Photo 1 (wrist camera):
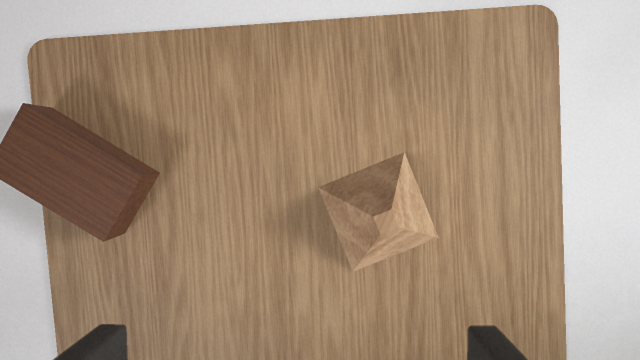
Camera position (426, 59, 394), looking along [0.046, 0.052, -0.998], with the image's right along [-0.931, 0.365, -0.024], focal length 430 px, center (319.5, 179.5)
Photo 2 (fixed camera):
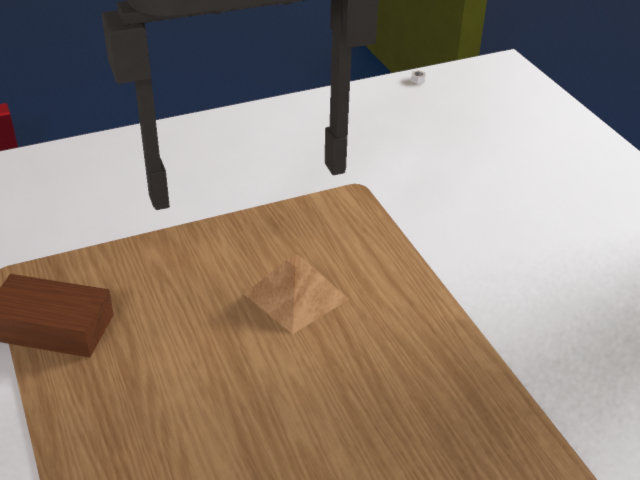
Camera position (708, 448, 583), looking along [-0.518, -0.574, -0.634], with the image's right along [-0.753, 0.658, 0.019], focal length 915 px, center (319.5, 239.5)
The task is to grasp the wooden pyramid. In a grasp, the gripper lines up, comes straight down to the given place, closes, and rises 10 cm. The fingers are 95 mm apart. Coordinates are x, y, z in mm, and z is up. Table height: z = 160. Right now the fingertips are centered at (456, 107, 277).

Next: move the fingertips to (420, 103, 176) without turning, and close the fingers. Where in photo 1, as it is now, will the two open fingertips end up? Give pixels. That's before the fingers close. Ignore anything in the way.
(280, 226) and (467, 226)

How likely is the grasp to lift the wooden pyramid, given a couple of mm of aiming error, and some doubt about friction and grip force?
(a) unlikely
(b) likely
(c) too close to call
a
